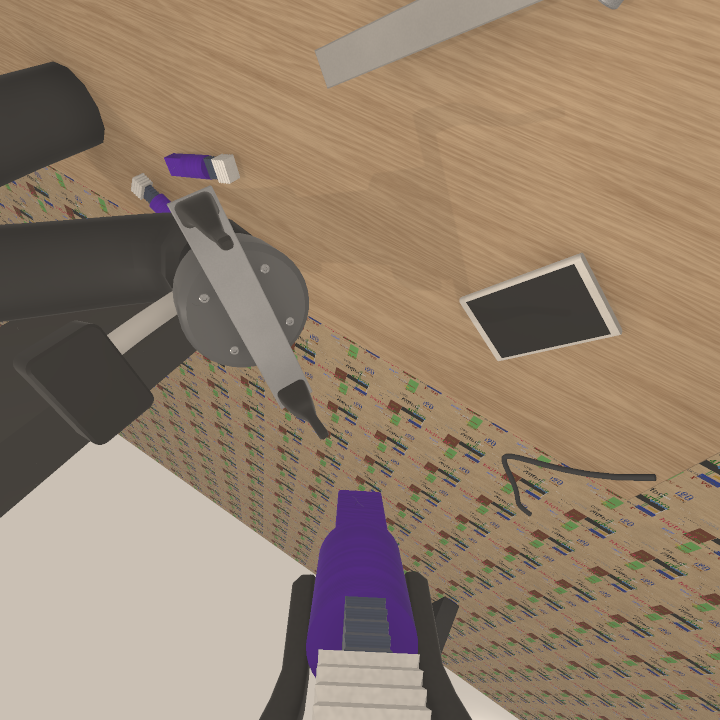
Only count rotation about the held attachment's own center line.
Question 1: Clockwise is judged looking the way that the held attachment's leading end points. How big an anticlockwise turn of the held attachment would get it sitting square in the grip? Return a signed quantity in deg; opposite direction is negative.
5

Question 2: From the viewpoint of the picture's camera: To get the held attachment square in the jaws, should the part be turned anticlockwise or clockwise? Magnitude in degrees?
anticlockwise, 5 degrees

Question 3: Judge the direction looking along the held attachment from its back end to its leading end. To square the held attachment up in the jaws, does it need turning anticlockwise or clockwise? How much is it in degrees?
anticlockwise, 5 degrees

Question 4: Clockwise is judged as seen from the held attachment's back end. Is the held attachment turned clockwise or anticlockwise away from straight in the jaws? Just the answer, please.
clockwise
